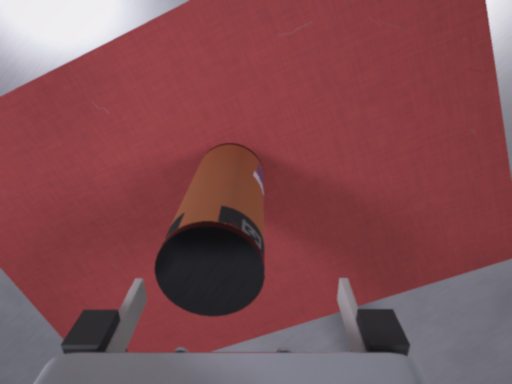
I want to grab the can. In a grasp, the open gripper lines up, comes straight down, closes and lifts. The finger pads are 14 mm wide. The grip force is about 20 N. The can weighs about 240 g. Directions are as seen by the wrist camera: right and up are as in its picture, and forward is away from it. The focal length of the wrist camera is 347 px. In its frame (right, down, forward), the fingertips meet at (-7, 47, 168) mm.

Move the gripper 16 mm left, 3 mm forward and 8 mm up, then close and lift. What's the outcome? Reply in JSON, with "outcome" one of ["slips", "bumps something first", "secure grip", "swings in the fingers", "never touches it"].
{"outcome": "secure grip"}
